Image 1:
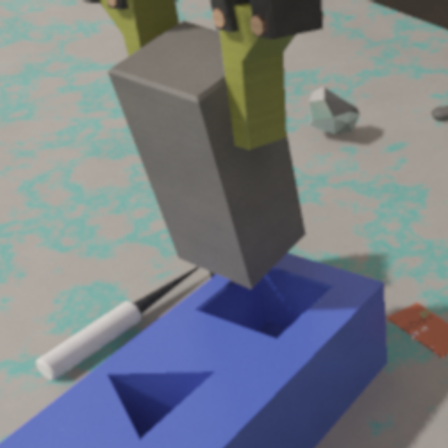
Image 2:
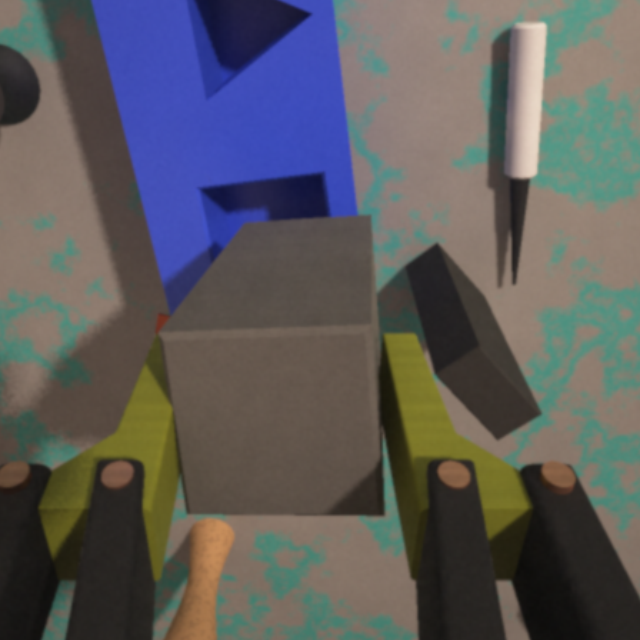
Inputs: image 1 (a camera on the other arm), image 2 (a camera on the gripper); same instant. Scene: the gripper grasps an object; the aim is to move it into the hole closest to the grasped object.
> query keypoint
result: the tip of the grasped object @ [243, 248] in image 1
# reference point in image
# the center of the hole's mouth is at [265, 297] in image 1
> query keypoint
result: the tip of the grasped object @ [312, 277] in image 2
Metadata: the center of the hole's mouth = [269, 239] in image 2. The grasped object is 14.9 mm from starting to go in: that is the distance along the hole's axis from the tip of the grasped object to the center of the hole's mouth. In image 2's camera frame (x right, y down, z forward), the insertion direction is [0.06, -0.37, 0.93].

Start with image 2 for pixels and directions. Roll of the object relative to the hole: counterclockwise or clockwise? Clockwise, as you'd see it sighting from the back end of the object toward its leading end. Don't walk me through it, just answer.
Clockwise

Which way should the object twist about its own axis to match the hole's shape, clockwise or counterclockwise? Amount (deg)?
Counterclockwise, 2°

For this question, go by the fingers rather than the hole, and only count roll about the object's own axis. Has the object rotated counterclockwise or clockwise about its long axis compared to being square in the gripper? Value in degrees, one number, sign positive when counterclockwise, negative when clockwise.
6

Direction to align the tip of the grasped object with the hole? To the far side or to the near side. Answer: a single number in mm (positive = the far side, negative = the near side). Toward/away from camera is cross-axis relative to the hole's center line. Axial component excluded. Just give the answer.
-3.4

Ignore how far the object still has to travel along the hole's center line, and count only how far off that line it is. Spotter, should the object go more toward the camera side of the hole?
Yes

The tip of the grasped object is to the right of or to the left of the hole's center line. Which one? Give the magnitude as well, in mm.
Right, 13.9 mm

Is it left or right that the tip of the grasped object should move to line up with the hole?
Left

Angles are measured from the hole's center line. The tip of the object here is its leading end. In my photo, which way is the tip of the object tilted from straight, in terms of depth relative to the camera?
Away from the camera

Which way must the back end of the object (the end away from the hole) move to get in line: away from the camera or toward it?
Away from the camera

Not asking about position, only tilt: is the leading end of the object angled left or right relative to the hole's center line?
Right

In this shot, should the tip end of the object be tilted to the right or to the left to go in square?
It should be tilted to the left.

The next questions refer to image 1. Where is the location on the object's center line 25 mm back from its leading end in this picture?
[228, 194]

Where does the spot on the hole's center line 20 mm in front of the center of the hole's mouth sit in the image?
[257, 253]

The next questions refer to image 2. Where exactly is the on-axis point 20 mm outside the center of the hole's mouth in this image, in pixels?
[263, 269]

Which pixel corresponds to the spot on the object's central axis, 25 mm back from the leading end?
[303, 312]

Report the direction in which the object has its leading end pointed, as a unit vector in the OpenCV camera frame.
[0.13, -0.24, 0.96]

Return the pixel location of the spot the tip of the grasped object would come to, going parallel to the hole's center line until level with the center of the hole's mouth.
[313, 254]

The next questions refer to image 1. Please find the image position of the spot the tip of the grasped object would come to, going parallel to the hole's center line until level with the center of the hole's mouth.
[250, 280]

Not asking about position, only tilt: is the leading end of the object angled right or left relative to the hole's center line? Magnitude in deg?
Right, 3°

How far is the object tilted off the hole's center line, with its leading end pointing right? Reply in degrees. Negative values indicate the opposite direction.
3
